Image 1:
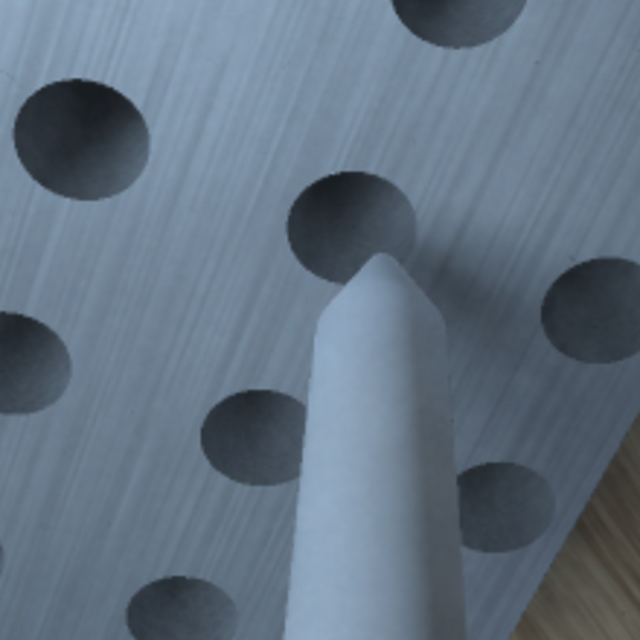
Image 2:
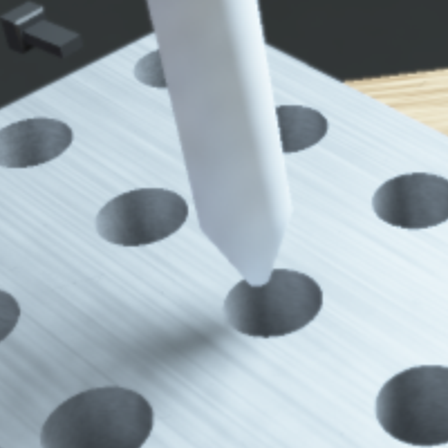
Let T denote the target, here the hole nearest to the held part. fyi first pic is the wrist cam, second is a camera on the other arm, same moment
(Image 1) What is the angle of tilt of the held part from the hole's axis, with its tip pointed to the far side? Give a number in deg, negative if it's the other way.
-3

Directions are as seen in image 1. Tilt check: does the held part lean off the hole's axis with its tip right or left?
Right
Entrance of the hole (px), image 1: [352, 229]
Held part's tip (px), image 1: [382, 265]
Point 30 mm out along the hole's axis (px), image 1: [351, 336]
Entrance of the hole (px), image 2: [273, 302]
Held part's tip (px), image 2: [258, 278]
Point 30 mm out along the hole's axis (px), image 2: [257, 202]
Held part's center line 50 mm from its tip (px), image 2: [219, 87]
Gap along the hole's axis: 12.1 mm
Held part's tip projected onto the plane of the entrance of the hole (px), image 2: [265, 317]
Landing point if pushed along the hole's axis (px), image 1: [381, 226]

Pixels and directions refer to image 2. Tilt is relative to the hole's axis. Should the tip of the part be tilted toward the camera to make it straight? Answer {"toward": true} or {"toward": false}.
{"toward": false}

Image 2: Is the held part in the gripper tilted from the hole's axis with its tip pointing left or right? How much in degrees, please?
Right, 1°

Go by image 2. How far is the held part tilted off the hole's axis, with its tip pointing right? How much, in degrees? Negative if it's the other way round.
1

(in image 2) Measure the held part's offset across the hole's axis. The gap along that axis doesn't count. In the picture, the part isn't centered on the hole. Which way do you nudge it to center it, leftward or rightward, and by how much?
Rightward, 2.4 mm

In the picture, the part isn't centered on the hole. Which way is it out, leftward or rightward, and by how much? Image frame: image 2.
Leftward, 2.4 mm
